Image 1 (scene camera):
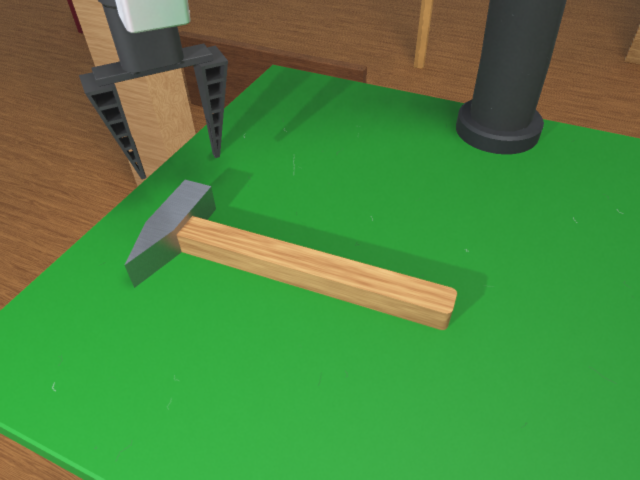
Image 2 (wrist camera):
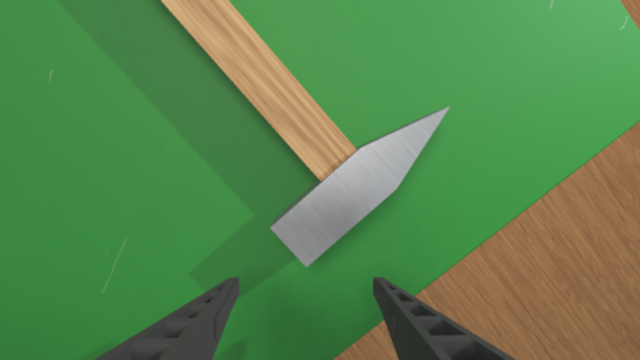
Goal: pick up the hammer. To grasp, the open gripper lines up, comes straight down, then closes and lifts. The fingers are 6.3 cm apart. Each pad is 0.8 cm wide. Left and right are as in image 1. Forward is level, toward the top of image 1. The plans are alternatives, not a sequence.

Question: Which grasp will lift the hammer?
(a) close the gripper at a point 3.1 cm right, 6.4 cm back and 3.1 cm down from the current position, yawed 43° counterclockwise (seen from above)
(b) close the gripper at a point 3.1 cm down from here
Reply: (a)

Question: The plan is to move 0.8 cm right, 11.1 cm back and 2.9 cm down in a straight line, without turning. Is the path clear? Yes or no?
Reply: No
